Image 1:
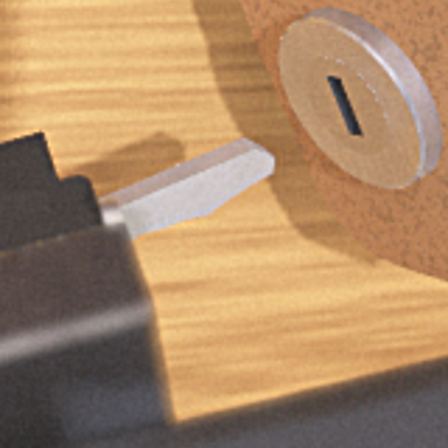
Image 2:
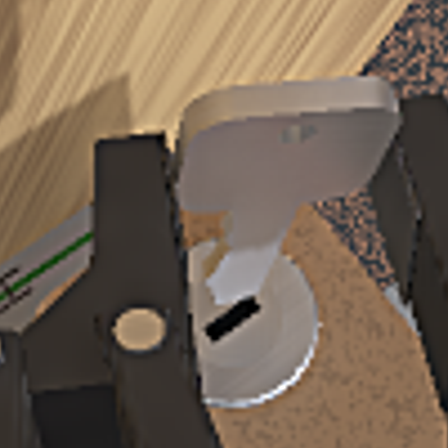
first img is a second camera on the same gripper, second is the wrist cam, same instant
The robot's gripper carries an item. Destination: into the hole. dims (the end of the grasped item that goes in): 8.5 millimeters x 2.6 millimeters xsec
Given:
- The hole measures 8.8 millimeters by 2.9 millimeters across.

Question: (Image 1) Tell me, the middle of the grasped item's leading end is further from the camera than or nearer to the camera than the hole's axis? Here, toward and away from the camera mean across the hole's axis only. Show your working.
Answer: Image 1: tip at (267, 159), hole at (345, 106)
Image 2: tip at (222, 294), hole at (232, 318)
Let g be the gap along the axis, d the offset away from image 1's camera, and s the offset downward in image 1
s ≈ 0.5 mm
In image 1 it looks 11.3 mm out along the axis: 0.87 g + 0.49 d = 11.3
In image 2 it looks -1.8 mm across the axis (right is positive): -0.95 d - 0.31 s = -1.8
Solving: g = 12.0 mm, d = 1.7 mm
Final answer: Further

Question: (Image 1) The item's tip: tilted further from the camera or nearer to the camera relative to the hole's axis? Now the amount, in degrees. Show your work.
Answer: Tip at (267, 159)
20 mm back along its center line: (131, 217)
If it were straight, that would be at (141, 238)
The difference has a component of 2.3 px nearer to the camera
At about 2.51 px/mm, that's 2.3 / 2.51 = 0.9 mm
Its back end leans asin(0.9 / 20) = 3° that way, so its tip points further from the camera
Final answer: 3 deg further

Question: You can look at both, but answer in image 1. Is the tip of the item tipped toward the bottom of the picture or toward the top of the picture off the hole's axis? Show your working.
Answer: Tip at (267, 159)
20 mm back along its center line: (131, 217)
If it were straight, that would be at (141, 238)
The difference has a component of 22.6 px toward the top of the picture
At about 7.99 px/mm, that's 22.6 / 7.99 = 2.8 mm
Its back end leans asin(2.8 / 20) = 8° that way, so its tip points toward the bottom of the picture
Final answer: Down

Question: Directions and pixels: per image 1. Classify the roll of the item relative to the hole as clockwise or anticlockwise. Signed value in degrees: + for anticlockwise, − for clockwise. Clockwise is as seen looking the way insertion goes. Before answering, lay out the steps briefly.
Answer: Across its tip, its midline runs from (261, 153) to (273, 165)
Matched to the hole, that would run from (261, 157) to (273, 160)
So it's rolled about 28° clockwise
Final answer: -28
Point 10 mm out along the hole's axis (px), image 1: (283, 145)
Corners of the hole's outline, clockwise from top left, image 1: (326, 75), (340, 77), (364, 136), (349, 133)
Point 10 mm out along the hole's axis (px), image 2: (235, 301)
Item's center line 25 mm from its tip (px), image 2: (252, 220)
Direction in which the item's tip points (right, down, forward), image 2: [-0.05, 0.49, 0.87]
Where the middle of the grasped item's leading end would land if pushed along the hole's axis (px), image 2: (219, 316)
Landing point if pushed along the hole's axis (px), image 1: (341, 112)
